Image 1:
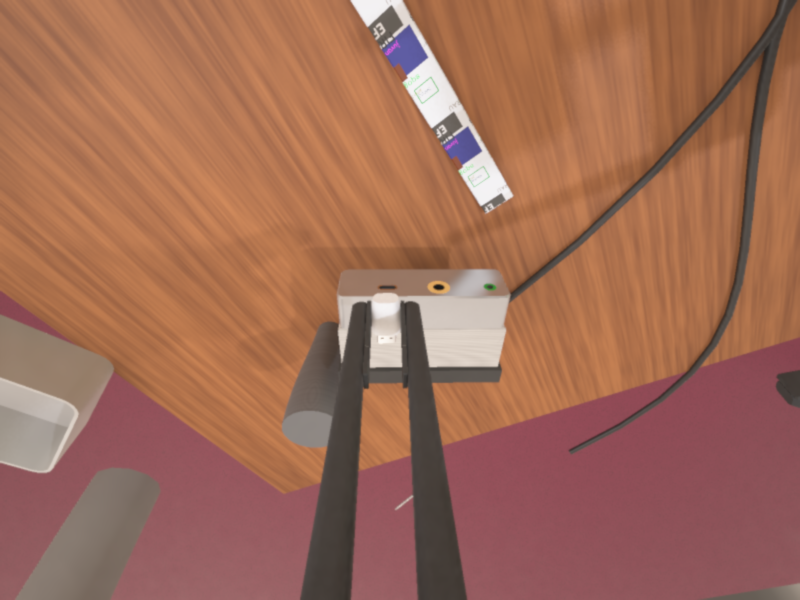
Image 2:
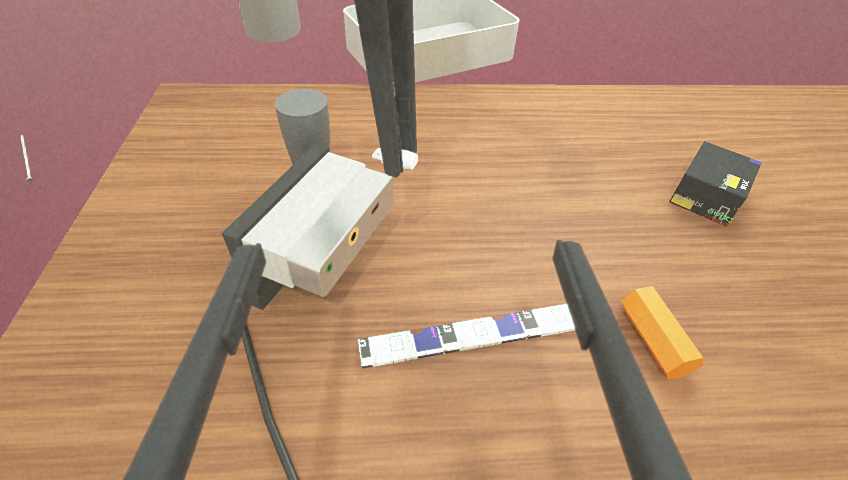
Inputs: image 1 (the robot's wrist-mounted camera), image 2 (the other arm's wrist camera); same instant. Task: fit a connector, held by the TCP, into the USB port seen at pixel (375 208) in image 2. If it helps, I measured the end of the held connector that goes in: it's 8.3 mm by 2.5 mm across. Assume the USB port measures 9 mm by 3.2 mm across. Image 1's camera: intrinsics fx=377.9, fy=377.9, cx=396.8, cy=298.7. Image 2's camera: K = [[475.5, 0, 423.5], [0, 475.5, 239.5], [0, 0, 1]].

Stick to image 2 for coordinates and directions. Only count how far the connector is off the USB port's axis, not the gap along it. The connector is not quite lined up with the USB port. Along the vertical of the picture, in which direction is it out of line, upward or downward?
Upward

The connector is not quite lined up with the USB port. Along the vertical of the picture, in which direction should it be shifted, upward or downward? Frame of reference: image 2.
Downward

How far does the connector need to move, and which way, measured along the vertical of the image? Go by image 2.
32 mm toward the bottom

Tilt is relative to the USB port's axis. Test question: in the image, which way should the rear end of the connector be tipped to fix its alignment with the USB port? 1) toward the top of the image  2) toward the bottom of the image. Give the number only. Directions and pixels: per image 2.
2

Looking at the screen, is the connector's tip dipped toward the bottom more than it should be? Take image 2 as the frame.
Yes

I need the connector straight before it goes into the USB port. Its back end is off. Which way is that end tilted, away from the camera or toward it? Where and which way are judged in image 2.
Toward the camera.

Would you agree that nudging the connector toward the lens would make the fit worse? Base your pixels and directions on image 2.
Yes

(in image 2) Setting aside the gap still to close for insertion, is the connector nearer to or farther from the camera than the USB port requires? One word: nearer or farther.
nearer

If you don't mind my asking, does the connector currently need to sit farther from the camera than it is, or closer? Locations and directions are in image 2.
farther
